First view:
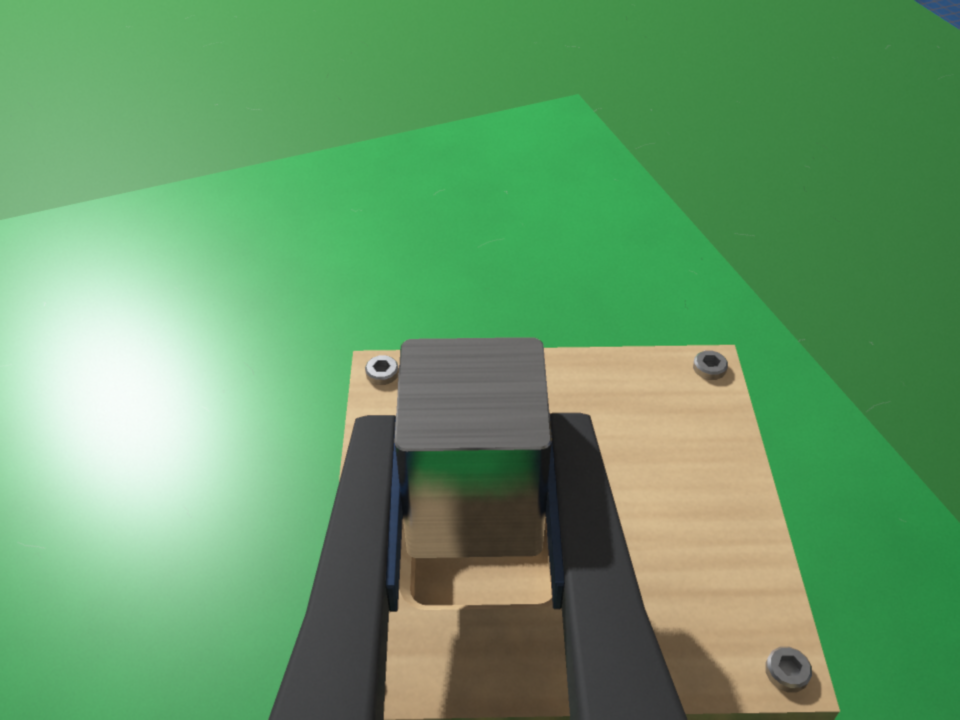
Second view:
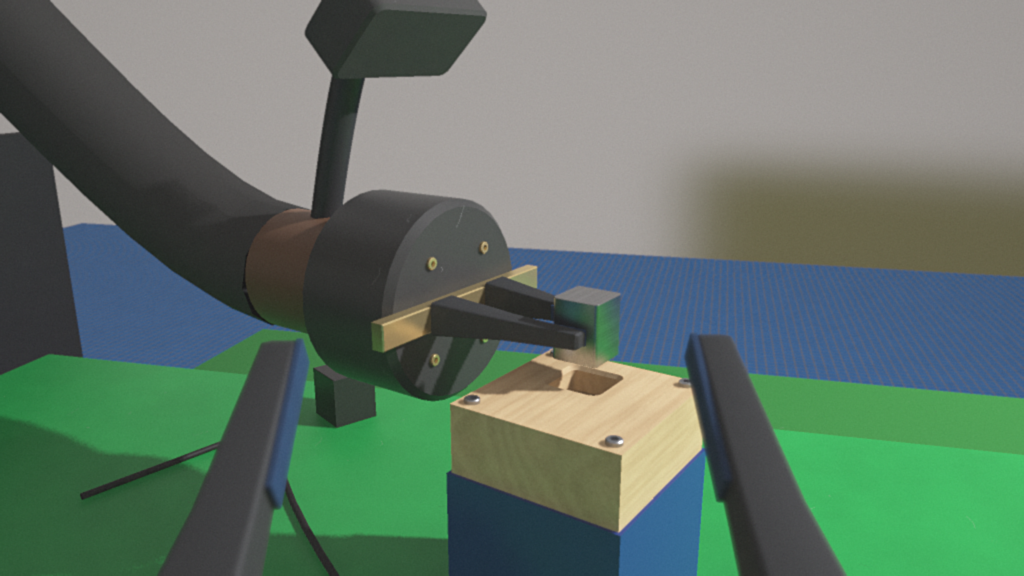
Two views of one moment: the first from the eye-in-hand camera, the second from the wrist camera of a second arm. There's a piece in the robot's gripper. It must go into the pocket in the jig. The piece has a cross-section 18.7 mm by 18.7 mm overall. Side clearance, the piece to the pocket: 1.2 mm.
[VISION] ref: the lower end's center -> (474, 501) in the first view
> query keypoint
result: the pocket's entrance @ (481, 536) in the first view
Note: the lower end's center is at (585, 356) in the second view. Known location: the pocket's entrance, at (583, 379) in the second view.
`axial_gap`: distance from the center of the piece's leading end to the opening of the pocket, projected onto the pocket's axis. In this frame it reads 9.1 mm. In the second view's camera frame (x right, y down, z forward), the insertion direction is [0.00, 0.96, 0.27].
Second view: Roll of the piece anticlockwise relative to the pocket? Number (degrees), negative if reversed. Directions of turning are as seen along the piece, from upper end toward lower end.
0
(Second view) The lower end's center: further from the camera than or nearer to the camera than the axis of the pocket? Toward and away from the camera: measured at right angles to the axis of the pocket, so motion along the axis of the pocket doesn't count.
further
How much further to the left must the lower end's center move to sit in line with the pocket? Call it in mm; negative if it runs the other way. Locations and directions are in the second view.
0.5
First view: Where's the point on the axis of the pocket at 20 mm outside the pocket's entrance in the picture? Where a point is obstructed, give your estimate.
(481, 453)
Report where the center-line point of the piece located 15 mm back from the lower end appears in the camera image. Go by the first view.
(473, 434)
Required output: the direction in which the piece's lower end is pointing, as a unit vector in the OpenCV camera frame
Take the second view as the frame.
[0.00, 0.96, 0.28]
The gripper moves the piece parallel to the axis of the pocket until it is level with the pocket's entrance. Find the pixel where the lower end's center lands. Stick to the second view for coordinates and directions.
(585, 378)
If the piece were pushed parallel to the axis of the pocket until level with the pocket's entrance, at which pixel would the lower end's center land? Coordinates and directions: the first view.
(474, 536)
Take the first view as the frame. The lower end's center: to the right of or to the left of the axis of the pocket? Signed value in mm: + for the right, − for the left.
-1.1
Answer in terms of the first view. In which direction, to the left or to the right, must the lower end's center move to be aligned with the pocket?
right
